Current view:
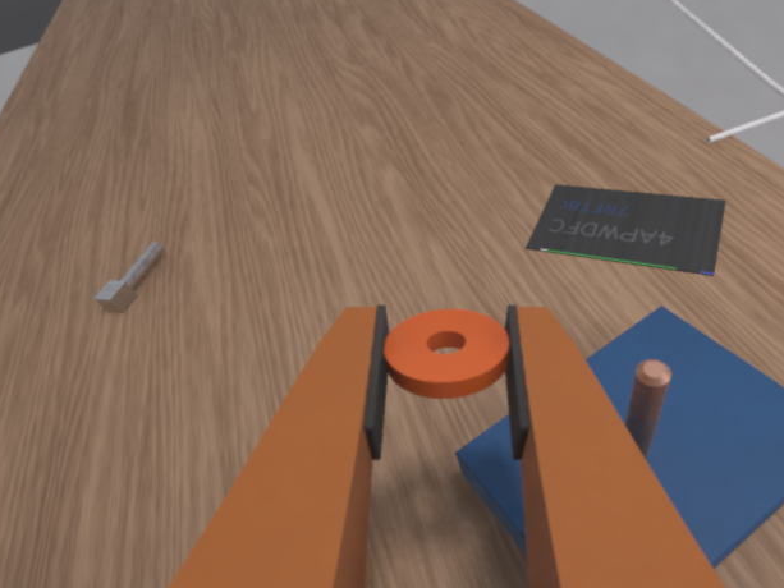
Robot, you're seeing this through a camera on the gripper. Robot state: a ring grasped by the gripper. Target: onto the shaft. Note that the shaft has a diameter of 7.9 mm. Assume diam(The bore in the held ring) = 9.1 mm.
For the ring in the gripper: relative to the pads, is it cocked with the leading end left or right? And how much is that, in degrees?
3.4 degrees right

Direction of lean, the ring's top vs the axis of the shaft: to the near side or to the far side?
Far side

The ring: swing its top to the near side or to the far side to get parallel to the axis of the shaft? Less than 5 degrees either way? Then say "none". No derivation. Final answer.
Near side

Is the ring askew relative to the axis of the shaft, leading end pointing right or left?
Left

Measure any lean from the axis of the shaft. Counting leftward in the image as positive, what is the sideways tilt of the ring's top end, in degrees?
-4.2°
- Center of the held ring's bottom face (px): [447, 359]
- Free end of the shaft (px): [654, 369]
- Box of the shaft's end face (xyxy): [643, 360, 665, 377]
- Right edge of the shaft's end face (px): [665, 369]
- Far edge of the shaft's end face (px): [652, 360]
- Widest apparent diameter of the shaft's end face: 22 px
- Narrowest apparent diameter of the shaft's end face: 17 px
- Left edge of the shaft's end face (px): [643, 369]
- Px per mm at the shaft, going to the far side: 3.5

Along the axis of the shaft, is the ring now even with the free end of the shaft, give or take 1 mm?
No
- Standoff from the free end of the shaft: 10.6 mm
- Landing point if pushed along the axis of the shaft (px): [454, 384]
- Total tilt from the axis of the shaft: 16.2 degrees
